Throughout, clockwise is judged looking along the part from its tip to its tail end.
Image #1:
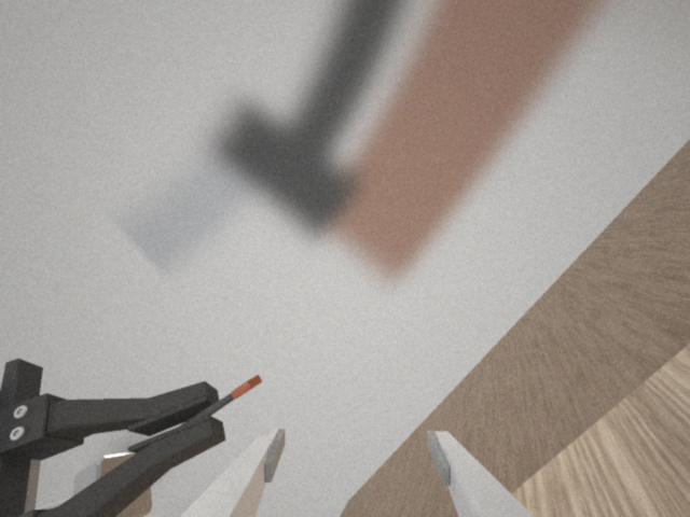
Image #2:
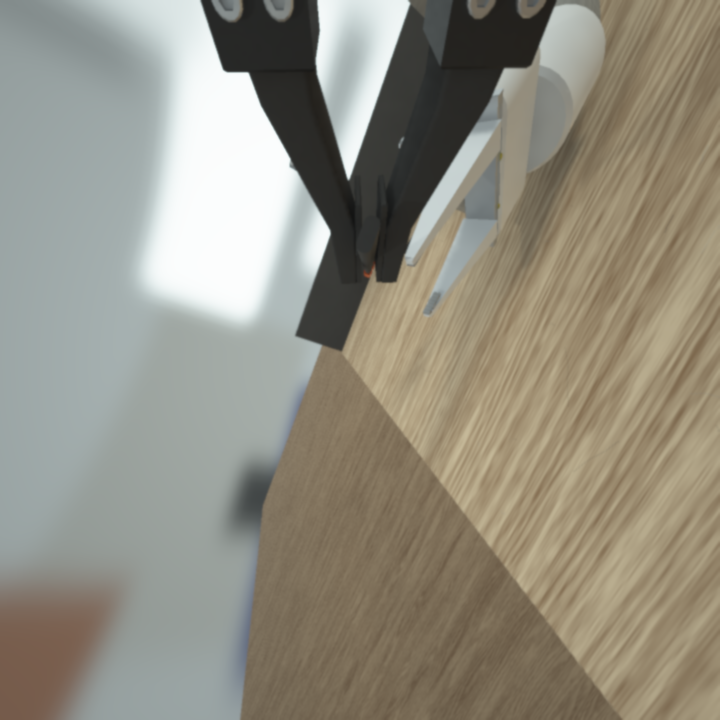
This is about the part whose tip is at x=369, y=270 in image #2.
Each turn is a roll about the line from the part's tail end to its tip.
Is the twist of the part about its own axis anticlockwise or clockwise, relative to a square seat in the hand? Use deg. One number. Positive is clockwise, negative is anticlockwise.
-22.9
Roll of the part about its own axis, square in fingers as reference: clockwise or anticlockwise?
anticlockwise
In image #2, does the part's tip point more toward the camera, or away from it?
away
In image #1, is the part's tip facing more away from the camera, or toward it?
toward
